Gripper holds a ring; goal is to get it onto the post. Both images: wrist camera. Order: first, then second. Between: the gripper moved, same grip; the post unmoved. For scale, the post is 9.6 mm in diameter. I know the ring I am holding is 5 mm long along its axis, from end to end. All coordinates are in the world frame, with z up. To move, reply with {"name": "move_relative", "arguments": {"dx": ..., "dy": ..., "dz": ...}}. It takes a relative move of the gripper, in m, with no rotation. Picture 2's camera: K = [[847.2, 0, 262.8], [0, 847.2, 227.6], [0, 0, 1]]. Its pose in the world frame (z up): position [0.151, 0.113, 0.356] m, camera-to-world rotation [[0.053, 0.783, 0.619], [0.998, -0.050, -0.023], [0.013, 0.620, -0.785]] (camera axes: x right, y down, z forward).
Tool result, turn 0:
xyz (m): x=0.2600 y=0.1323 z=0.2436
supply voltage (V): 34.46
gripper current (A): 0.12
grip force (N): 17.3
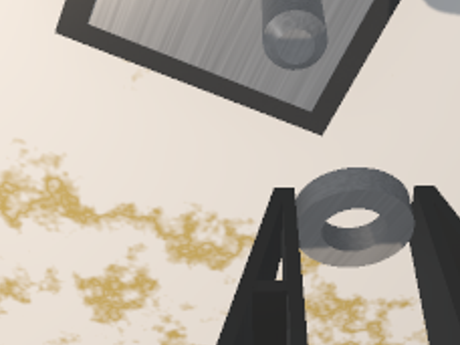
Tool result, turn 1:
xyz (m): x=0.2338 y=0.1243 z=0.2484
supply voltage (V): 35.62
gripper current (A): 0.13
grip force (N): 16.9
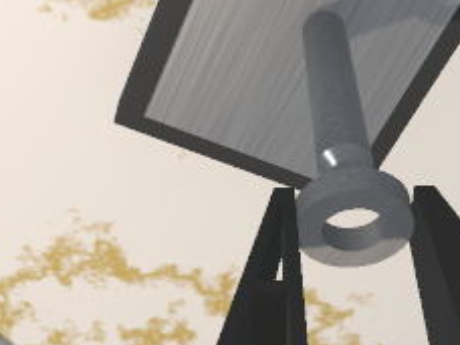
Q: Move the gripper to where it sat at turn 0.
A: {"name": "move_relative", "arguments": {"dx": 0.0262, "dy": 0.0080, "dz": -0.0048}}
